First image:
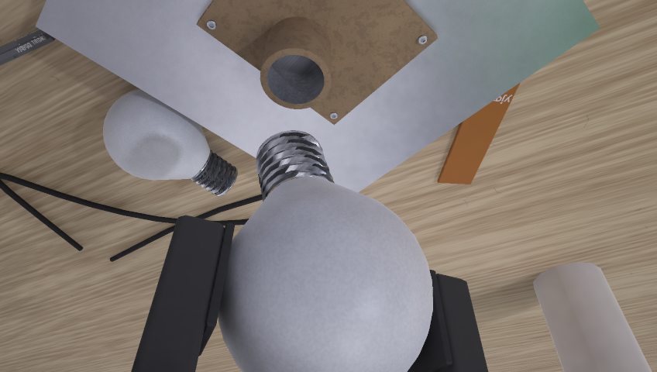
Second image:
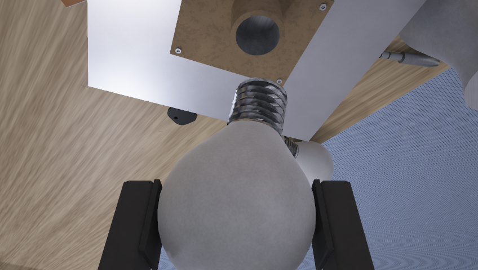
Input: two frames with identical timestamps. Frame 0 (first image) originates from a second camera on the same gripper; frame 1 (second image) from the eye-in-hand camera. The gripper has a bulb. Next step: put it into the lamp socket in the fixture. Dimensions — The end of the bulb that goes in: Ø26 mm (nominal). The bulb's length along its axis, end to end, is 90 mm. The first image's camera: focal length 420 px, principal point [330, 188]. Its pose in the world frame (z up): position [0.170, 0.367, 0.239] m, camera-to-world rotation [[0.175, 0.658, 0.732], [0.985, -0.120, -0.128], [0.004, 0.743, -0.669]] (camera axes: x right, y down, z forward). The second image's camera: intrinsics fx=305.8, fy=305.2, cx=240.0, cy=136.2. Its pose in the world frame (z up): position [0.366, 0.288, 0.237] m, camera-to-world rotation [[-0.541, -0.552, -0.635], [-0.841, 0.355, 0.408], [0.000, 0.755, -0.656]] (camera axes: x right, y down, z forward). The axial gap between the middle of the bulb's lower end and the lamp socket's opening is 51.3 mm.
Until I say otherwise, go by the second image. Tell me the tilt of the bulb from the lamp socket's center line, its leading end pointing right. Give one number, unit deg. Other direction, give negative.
12

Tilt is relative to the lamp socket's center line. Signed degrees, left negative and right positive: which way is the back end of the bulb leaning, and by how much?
-12°

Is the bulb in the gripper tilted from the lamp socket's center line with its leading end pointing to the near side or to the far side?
Near side

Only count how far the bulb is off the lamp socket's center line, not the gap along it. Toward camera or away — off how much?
0.9 mm away from the camera.
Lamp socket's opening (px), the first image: [295, 80]
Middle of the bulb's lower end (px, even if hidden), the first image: [288, 155]
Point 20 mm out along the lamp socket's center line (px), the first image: [293, 107]
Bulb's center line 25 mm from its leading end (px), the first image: [301, 202]
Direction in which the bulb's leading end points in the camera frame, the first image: [-0.24, -0.69, 0.68]
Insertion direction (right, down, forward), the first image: [0.00, -0.74, 0.67]
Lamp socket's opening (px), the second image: [257, 36]
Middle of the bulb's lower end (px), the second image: [261, 94]
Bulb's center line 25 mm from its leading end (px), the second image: [253, 136]
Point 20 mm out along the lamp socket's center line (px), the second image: [259, 56]
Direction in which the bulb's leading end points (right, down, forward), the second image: [0.20, -0.82, 0.54]
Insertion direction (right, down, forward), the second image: [0.00, -0.75, 0.66]
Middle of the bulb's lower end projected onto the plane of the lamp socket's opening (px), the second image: [258, 37]
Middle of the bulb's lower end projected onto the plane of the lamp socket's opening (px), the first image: [295, 78]

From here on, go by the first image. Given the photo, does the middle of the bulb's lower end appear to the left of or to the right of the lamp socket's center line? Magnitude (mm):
0.0 mm
